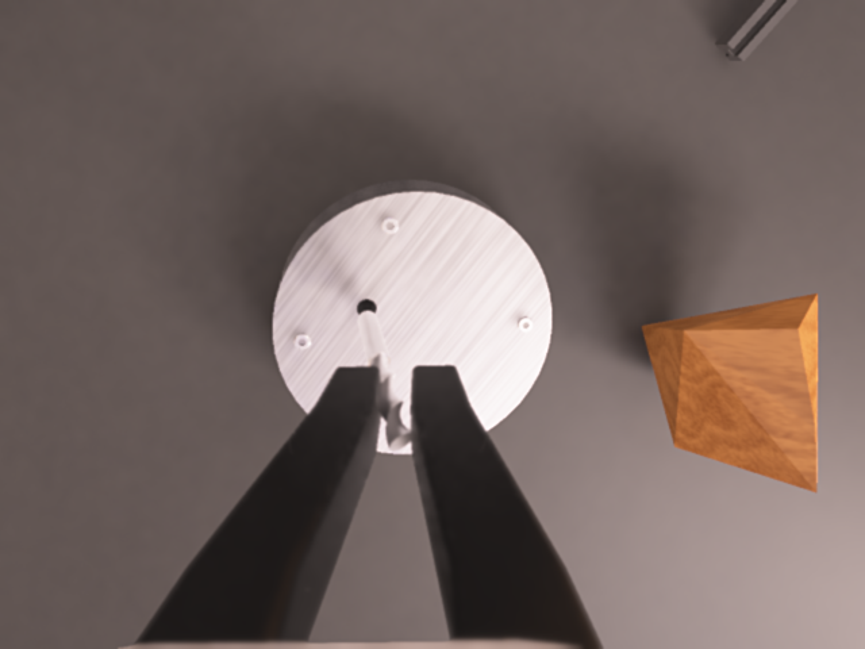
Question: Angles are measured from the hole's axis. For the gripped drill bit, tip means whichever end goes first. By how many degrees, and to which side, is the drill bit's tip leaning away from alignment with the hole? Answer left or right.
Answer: 3 degrees, left
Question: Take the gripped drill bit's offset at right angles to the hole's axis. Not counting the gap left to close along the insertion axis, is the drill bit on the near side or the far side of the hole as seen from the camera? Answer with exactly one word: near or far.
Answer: far
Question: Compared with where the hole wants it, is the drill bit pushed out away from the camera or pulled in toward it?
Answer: Pushed out
